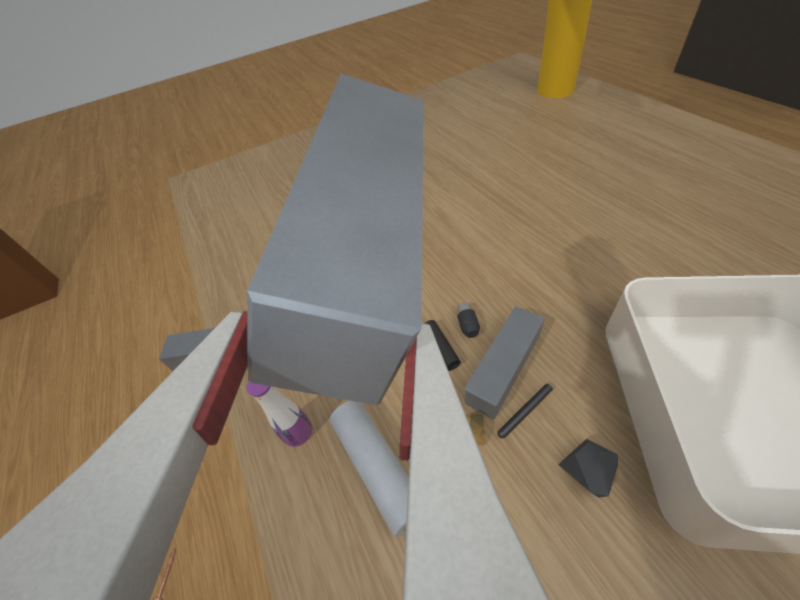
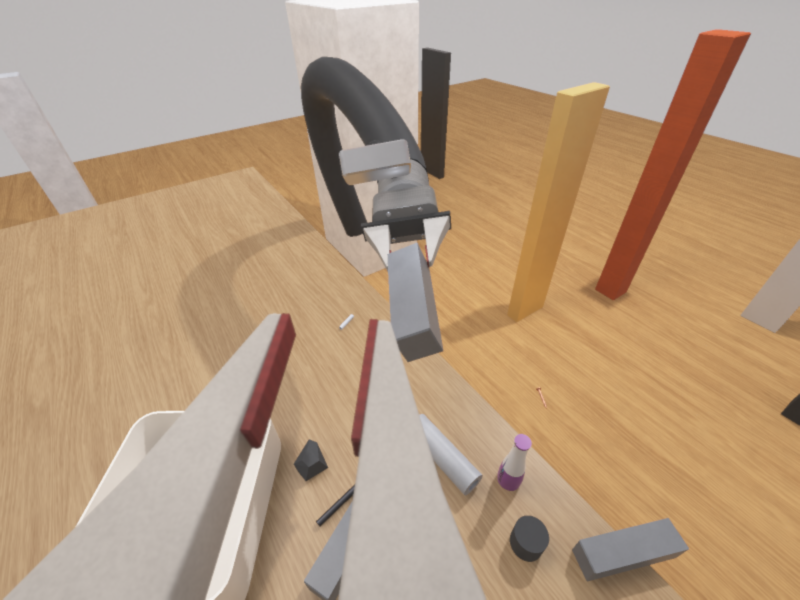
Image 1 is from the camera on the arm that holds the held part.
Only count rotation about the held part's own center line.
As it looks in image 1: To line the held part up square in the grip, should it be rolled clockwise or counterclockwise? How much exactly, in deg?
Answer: 15° counterclockwise
